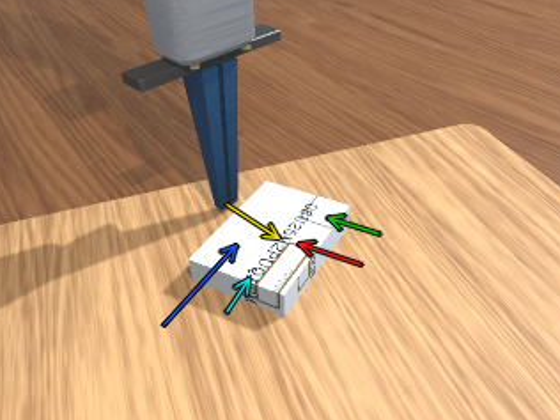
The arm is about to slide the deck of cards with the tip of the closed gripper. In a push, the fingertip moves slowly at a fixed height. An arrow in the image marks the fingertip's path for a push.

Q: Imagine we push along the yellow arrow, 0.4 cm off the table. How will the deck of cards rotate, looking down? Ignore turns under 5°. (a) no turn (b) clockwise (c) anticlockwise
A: b
